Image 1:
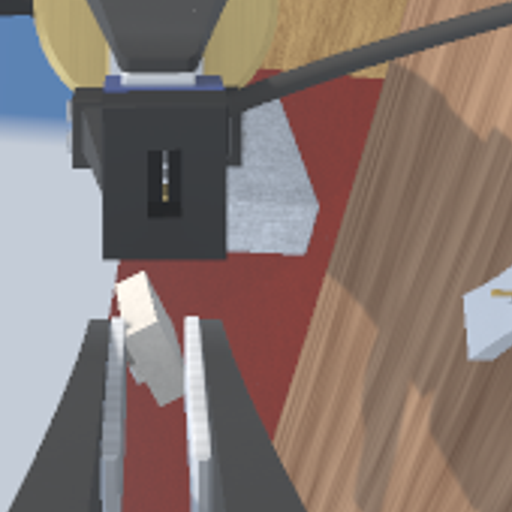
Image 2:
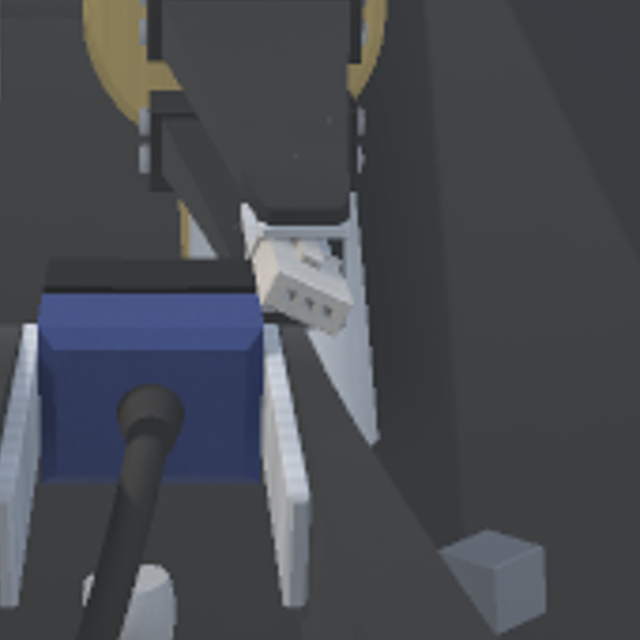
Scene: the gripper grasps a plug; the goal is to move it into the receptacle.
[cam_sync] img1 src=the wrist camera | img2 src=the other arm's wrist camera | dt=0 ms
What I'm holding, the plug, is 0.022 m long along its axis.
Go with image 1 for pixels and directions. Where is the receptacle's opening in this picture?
(164, 184)
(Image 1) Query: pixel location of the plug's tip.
(144, 304)
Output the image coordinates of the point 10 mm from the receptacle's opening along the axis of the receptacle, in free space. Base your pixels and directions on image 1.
(165, 203)
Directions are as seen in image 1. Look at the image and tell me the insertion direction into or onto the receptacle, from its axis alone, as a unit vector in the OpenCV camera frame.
[-0.02, -0.28, 0.96]
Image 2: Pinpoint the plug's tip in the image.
(307, 303)
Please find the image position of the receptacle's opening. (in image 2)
(150, 330)
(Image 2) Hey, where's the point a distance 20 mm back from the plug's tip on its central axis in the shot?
(294, 263)
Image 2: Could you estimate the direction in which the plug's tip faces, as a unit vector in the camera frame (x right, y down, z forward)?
[-0.01, 0.18, -0.98]
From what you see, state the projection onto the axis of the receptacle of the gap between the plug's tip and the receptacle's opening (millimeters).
0.6 mm
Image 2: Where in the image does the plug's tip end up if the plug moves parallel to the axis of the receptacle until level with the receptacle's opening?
(307, 305)
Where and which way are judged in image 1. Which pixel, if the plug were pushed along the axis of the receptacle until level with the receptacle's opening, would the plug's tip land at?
(144, 303)
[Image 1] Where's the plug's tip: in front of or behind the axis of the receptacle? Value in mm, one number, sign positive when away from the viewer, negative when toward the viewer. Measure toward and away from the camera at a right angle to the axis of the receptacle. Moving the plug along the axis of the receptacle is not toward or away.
19.3
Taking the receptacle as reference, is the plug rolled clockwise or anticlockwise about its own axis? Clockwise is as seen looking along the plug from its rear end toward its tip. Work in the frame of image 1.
anticlockwise
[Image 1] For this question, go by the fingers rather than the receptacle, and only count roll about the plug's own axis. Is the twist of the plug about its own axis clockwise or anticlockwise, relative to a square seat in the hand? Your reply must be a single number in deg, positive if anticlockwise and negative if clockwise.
26
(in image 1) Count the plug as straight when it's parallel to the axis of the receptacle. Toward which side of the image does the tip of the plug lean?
Left
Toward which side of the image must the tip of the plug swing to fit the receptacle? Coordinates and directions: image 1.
Right
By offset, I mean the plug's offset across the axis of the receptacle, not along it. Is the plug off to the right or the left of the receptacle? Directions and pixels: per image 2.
It's off to the right.
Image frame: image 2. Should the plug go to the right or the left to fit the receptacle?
It should go to the left.
